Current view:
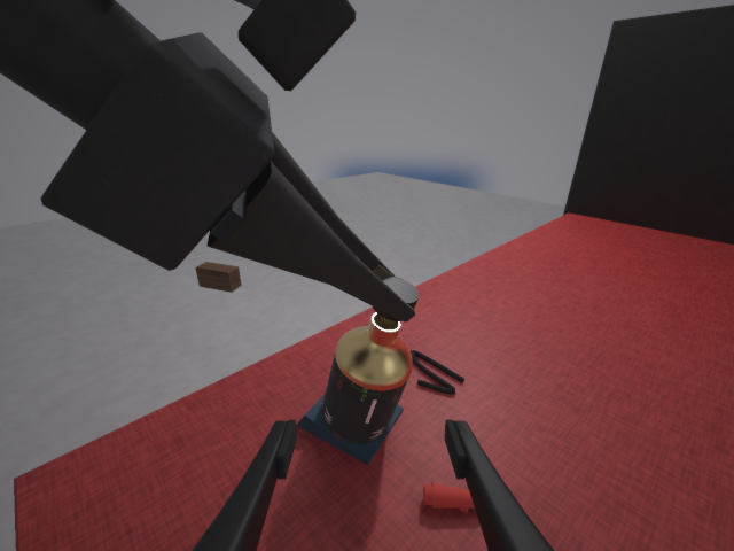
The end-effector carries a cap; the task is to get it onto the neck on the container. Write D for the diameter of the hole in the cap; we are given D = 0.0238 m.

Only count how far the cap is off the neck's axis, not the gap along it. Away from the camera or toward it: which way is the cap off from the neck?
toward
